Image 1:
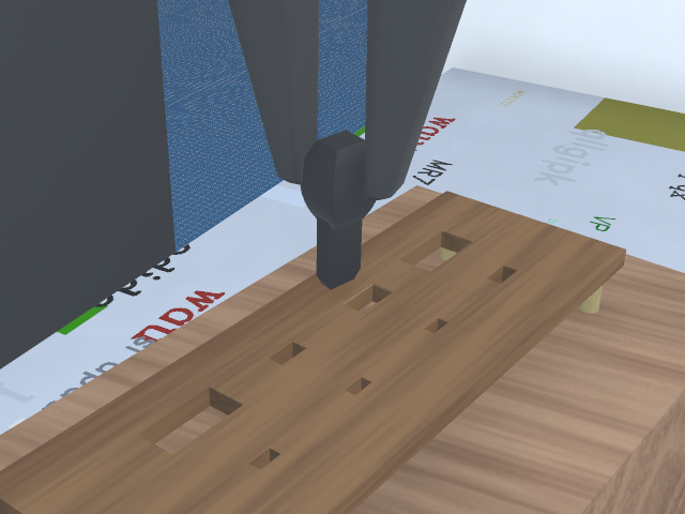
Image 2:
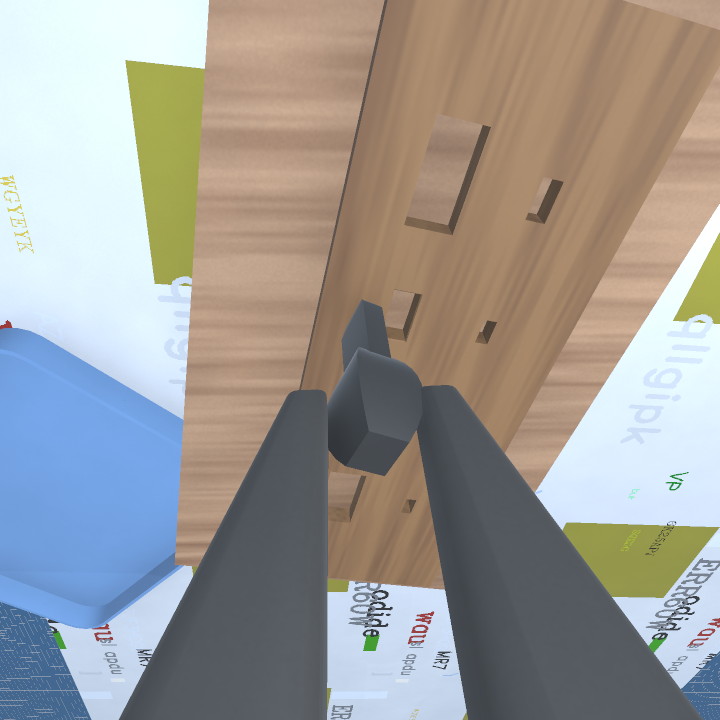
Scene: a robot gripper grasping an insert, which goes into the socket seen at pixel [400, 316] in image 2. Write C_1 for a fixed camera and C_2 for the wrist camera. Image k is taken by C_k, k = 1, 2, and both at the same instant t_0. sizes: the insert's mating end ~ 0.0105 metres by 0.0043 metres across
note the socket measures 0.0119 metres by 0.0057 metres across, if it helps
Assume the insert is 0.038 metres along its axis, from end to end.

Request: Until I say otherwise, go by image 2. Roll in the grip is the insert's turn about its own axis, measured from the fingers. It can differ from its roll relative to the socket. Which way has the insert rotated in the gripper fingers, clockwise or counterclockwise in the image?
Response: Clockwise
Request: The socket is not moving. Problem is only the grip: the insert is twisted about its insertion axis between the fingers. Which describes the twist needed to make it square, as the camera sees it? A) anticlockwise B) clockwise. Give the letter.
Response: A
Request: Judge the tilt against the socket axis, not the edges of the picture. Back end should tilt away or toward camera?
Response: toward
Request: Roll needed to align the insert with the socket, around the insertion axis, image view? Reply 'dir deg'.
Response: ccw 11
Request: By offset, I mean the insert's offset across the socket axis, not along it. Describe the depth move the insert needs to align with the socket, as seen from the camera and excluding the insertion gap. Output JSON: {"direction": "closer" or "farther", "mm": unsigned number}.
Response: {"direction": "farther", "mm": 3}
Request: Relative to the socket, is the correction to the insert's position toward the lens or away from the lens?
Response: Away from the lens
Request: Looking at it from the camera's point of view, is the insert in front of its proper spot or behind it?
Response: front
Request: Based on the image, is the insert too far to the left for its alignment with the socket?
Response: Yes
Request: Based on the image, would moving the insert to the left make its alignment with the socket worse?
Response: Yes
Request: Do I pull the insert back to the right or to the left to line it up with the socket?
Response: right
